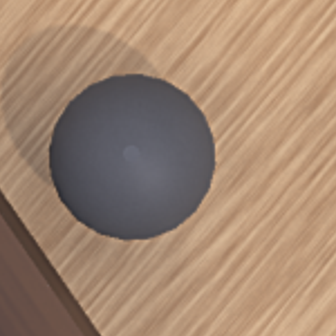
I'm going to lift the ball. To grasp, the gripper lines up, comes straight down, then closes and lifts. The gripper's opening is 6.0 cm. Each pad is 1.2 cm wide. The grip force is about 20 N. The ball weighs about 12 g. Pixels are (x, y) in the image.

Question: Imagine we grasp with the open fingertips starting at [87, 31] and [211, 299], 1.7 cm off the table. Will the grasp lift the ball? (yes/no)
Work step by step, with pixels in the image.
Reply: Way in: clear.
The fingers overlap it by 1.7 cm from their tips.
Width at the pads: 3.3 cm
Once gripped, the pads press on it about 5° from head-on.
Weight: about 12 g
Center of mass: [132, 157], 0.2 cm horizontally from the middle of where it's gripped
The pads can hold that.
Answer: yes
